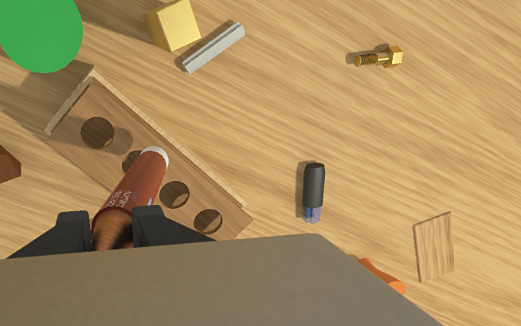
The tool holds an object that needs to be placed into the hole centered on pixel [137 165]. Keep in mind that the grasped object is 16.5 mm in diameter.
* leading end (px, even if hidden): [153, 160]
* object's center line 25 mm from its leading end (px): [147, 172]
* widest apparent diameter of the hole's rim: 32 px
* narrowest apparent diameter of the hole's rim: 30 px
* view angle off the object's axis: 16°
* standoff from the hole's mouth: 2.33 cm
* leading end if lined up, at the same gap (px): [140, 179]
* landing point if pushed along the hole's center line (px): [149, 147]
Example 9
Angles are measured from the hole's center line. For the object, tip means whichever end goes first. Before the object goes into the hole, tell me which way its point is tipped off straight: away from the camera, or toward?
Away
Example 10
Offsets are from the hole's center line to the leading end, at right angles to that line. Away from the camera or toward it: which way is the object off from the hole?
toward
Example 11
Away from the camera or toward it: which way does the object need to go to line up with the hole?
away
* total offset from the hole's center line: 1.35 cm
